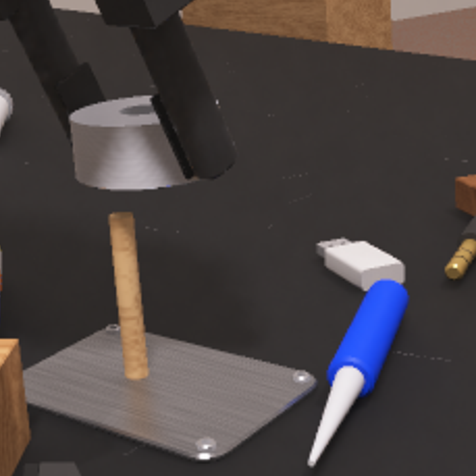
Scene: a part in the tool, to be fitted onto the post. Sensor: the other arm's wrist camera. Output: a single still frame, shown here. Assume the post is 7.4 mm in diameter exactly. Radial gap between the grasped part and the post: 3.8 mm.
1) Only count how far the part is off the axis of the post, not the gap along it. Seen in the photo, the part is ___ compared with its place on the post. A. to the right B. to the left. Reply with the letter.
A

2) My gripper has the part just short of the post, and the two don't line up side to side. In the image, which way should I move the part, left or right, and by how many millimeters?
Left, 10 mm

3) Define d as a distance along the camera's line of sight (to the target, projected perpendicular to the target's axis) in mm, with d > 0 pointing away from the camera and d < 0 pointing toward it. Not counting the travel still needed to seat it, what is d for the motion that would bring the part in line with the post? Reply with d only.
-8
